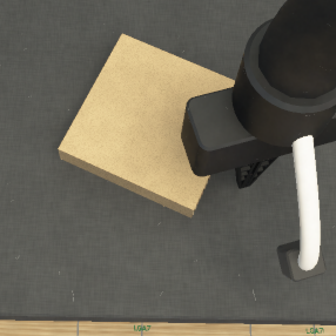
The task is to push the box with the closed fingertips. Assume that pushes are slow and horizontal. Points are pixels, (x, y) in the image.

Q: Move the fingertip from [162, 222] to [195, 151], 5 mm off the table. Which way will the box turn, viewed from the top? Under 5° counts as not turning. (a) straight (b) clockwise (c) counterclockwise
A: c
